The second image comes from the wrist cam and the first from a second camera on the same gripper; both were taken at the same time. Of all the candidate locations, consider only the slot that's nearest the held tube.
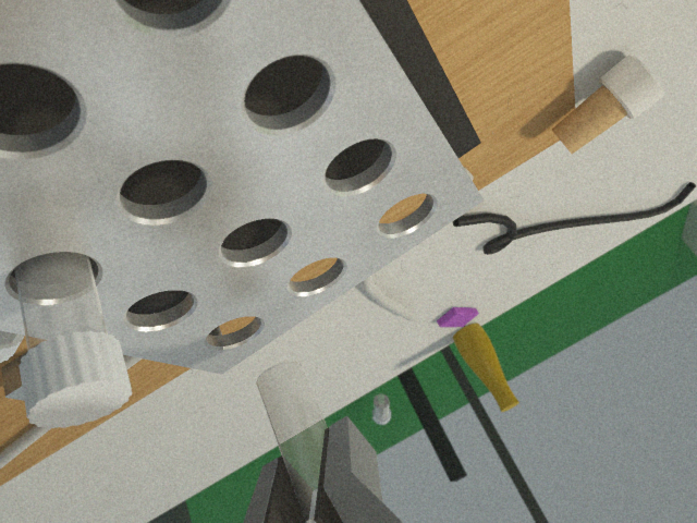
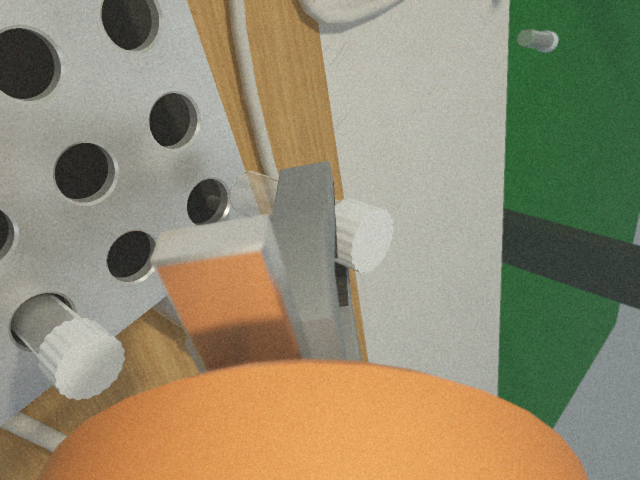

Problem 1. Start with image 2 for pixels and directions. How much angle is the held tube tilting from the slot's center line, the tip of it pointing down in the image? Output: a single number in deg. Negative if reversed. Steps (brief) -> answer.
Tip at (245, 192)
50 mm back along its center line: (370, 240)
If it were straight, that would be at (369, 238)
The difference has a component of 1.2 px down in the image
At about 3.86 px/mm, that's 1.2 / 3.86 = 0.3 mm
Its back end leans asin(0.3 / 50) = 0° that way
Answer: 0
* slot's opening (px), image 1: (235, 333)
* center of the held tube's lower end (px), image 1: (278, 372)
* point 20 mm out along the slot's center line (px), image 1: (257, 394)
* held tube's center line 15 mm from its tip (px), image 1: (296, 420)
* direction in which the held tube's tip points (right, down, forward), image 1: [-0.39, -0.79, 0.47]
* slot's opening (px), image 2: (209, 203)
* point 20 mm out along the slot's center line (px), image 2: (247, 220)
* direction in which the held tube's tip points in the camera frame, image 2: [-0.73, -0.30, 0.61]
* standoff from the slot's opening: 15.6 mm
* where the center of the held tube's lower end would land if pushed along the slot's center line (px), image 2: (215, 180)
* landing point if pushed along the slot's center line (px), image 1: (260, 326)
